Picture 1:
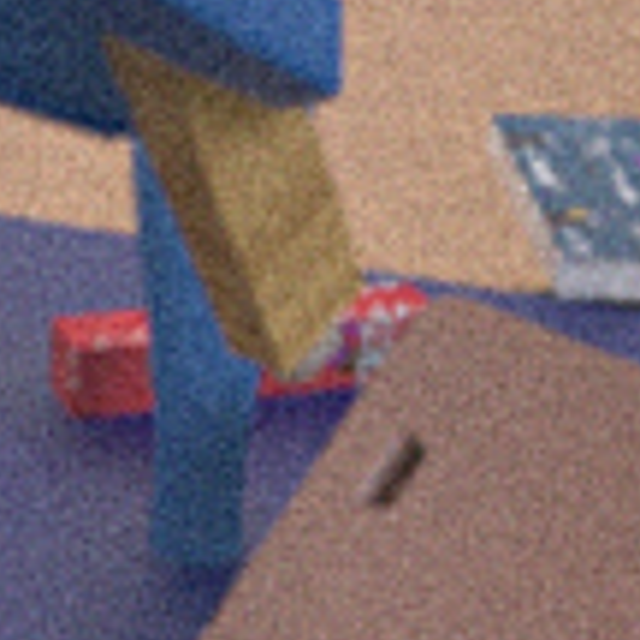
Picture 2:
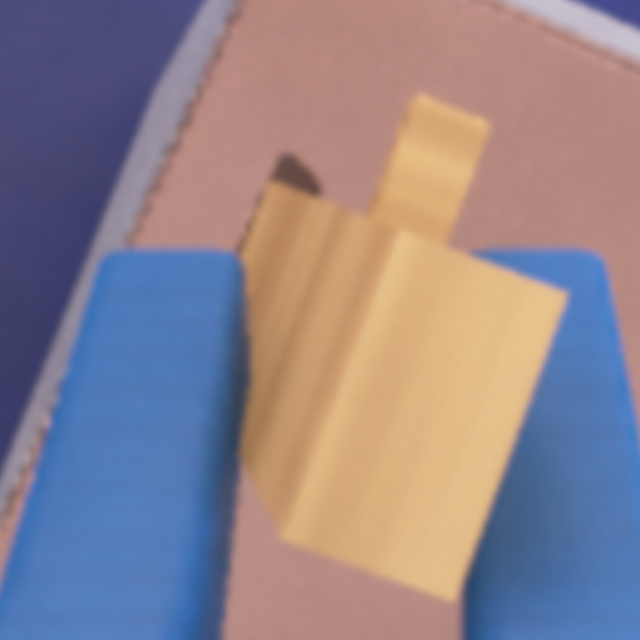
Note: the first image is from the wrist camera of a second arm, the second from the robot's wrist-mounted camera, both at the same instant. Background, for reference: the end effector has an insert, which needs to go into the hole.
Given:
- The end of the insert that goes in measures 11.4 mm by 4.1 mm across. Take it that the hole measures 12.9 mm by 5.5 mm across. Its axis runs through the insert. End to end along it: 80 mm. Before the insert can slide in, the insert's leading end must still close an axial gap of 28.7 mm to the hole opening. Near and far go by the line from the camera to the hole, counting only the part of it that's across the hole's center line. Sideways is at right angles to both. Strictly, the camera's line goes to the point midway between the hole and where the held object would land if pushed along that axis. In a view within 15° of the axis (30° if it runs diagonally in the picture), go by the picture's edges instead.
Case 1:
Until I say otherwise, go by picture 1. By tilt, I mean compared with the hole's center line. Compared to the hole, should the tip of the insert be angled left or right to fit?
Right.
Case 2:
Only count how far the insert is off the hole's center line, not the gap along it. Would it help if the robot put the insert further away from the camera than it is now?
No
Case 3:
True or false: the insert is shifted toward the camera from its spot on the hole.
False
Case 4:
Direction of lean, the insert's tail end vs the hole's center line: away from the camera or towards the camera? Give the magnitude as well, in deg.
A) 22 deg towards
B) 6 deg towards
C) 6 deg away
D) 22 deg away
C
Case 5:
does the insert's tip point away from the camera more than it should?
no
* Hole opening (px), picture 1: [394, 473]
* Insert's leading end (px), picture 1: [313, 358]
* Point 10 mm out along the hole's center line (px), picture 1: [367, 441]
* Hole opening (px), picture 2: [280, 218]
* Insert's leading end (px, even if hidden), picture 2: [277, 287]
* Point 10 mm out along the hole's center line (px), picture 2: [281, 249]
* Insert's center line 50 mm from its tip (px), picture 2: [352, 351]
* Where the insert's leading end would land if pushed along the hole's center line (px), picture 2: [276, 192]
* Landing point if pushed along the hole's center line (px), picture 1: [395, 455]
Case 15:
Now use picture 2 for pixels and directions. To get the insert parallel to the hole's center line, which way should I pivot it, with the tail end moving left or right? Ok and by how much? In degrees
Left, 6 deg
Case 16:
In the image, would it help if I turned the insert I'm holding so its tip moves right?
Yes
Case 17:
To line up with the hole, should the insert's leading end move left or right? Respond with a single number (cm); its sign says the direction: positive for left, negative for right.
-0.04
